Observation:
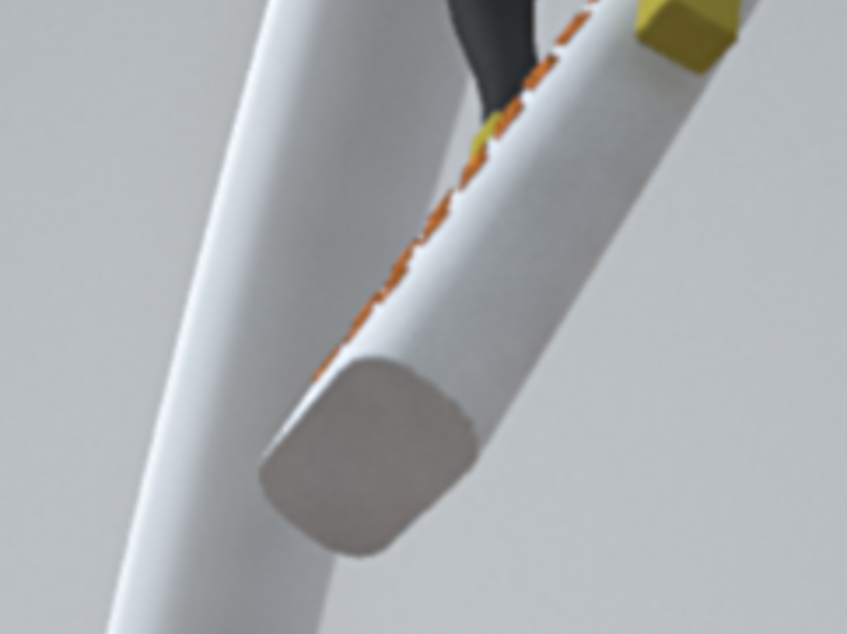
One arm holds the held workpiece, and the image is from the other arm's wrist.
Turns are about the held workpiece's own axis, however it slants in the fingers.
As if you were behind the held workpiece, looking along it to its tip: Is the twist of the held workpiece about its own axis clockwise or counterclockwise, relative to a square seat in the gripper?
Clockwise

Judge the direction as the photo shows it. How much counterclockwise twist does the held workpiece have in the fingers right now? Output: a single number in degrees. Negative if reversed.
2
